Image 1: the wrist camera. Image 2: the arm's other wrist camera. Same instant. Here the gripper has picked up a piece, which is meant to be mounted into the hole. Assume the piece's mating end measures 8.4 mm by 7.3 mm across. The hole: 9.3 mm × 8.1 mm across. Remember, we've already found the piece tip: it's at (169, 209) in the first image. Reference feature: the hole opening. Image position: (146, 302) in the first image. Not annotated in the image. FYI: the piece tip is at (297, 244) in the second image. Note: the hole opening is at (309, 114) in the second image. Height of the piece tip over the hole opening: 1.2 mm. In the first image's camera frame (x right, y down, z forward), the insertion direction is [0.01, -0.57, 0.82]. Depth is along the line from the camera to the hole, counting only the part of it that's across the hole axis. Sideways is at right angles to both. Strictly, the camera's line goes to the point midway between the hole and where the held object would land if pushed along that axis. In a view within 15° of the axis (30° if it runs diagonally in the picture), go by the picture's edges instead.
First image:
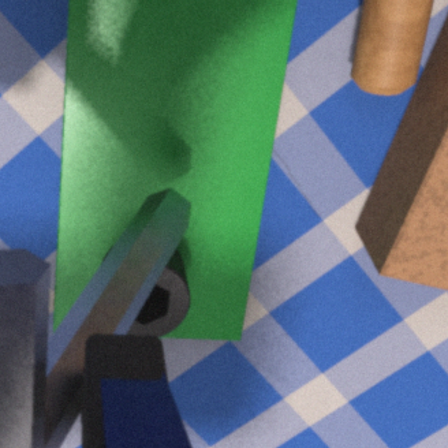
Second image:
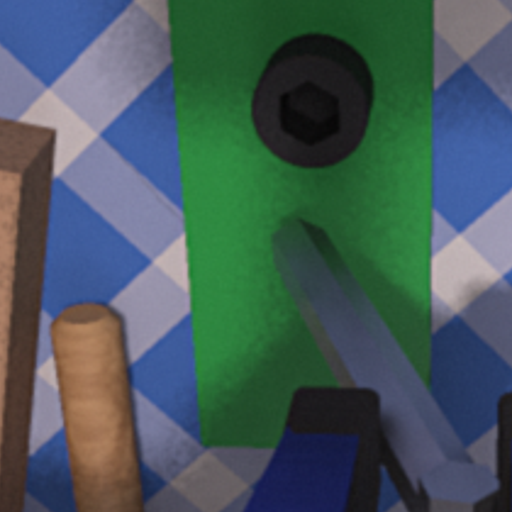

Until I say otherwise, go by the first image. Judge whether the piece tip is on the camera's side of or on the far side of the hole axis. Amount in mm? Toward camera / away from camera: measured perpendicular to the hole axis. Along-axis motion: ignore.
camera's side, 17.5 mm
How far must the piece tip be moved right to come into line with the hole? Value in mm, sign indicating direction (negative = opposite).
-6.5
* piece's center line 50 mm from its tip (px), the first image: (72, 362)
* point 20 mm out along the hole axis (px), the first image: (154, 363)
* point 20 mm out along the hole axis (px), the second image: (291, 166)
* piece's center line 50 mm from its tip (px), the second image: (394, 408)
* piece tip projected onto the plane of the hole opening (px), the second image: (298, 240)
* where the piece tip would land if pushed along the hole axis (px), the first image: (168, 206)
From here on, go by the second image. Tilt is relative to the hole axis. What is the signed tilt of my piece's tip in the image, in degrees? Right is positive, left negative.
-18°
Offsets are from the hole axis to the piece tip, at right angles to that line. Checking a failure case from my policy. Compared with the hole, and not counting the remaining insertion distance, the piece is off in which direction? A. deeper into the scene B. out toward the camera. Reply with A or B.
A
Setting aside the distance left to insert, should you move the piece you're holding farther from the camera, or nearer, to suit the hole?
Nearer
